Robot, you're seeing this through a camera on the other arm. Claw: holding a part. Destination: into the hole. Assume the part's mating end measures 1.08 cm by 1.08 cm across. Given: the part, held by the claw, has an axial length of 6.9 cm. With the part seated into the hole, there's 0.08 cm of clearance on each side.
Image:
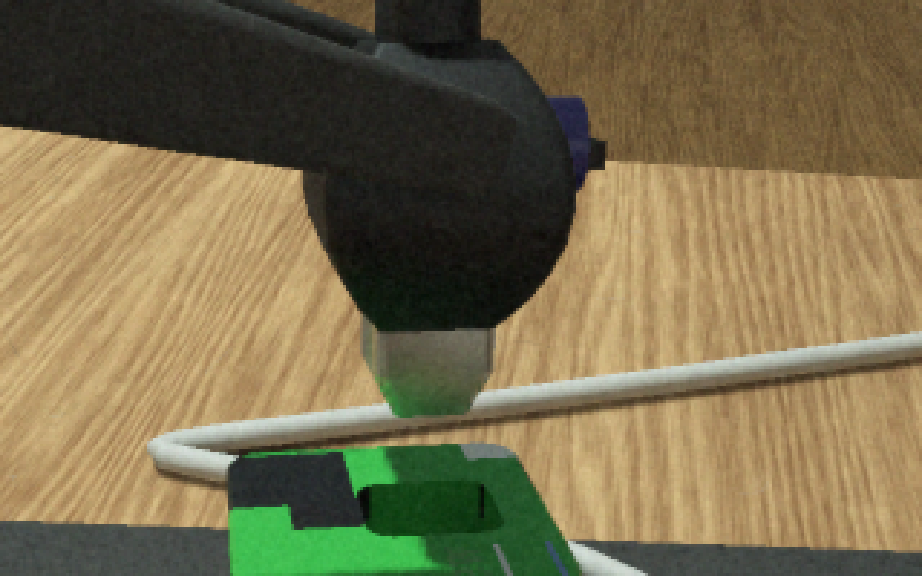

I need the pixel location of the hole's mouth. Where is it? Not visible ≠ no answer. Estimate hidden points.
(428, 506)

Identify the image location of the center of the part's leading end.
(426, 406)

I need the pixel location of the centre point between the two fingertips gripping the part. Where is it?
(470, 122)

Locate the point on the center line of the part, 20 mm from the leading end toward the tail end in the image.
(426, 180)

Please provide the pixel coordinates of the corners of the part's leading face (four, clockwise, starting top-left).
(385, 399), (456, 396), (469, 414), (394, 417)

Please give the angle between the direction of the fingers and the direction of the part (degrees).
74°

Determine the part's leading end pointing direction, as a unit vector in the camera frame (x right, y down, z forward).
[0.03, 0.94, 0.33]

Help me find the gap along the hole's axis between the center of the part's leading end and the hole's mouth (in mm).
9 mm

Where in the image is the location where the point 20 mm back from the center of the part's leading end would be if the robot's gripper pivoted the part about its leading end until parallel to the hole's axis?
(429, 183)

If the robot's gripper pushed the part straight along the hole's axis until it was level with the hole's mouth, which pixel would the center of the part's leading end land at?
(425, 496)

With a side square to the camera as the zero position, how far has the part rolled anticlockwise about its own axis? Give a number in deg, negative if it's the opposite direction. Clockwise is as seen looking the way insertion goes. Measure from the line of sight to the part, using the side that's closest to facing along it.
8

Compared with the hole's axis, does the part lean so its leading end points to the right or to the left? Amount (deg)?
right, 1°

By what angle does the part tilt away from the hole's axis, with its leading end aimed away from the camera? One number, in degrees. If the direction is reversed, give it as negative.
-4

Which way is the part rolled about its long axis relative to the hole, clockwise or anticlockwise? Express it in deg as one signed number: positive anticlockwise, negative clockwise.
0
